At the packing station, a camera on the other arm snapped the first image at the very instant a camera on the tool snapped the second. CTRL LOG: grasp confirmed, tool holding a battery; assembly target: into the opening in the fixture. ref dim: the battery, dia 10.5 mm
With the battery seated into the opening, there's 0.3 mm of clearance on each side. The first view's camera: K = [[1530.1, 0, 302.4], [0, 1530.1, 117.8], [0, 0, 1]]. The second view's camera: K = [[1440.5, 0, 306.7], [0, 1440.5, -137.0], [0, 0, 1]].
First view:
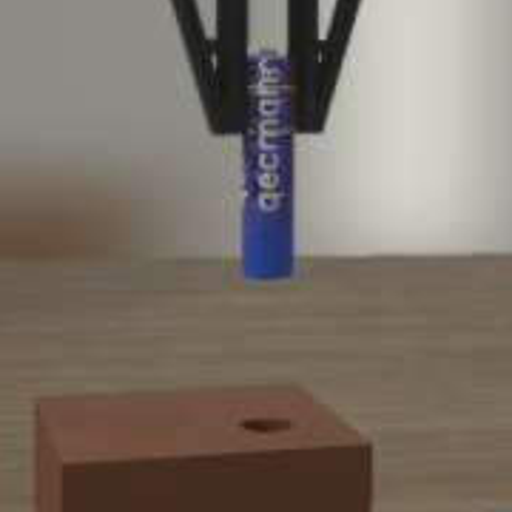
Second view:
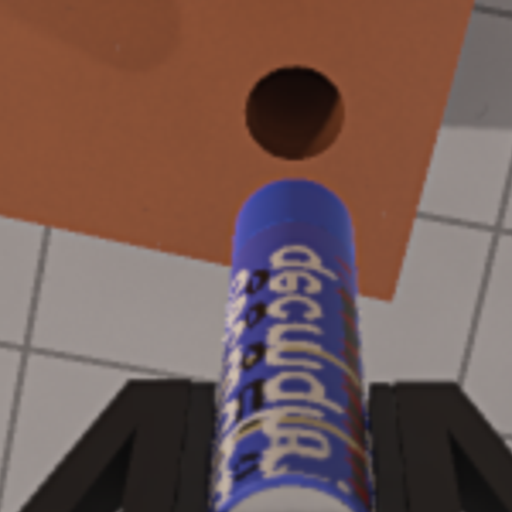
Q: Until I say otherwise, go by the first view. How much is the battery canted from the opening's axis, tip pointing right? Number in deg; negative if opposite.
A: 0
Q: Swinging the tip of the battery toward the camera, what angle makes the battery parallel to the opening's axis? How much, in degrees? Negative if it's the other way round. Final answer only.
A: 0
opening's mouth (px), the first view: (267, 425)
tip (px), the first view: (267, 276)
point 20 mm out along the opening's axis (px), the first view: (267, 326)
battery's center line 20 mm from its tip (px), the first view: (267, 176)
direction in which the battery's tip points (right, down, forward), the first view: [0.00, 1.00, 0.04]
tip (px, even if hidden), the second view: (294, 232)
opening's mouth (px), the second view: (294, 113)
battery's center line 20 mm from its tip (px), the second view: (293, 348)
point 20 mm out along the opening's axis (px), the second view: (294, 188)
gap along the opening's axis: 30 mm
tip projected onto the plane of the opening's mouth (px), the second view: (295, 111)
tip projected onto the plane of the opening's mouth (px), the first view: (267, 425)
